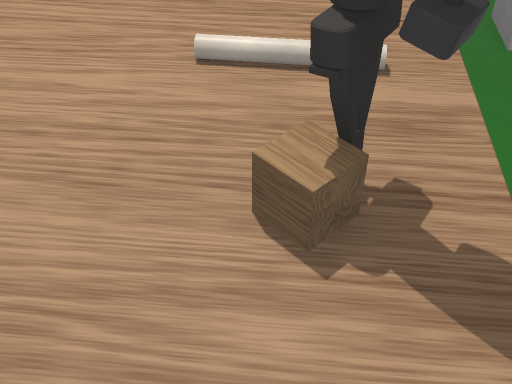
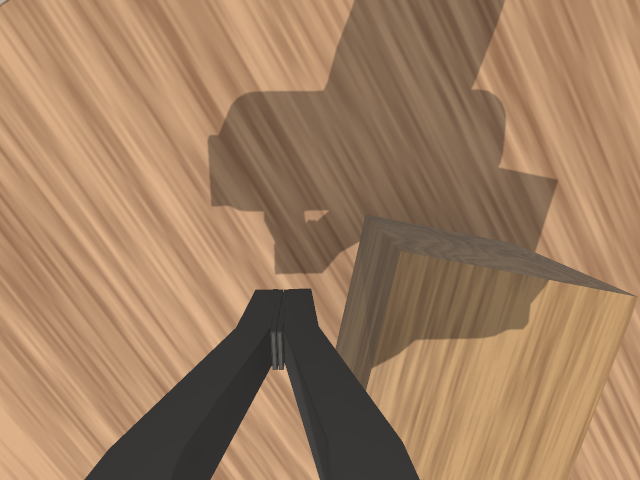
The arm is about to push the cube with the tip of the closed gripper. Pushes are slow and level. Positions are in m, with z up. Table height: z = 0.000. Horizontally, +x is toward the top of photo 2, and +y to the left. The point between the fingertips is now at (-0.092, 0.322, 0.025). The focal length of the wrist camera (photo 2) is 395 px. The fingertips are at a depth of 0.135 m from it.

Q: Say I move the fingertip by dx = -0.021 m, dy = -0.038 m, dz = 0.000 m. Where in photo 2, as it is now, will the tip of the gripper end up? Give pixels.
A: (392, 359)

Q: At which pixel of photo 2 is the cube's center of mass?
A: (447, 333)

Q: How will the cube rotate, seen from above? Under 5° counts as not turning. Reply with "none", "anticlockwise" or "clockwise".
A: anticlockwise

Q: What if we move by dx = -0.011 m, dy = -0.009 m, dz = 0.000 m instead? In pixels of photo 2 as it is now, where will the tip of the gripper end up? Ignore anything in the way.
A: (309, 335)

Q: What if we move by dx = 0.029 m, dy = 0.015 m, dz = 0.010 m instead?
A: (231, 227)

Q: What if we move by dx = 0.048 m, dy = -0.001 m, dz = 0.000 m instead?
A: (282, 161)

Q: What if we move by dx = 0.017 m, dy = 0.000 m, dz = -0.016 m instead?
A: (285, 245)

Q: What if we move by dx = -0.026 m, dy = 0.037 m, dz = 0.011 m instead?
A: (169, 392)

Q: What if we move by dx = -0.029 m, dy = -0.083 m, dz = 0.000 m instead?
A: (513, 379)
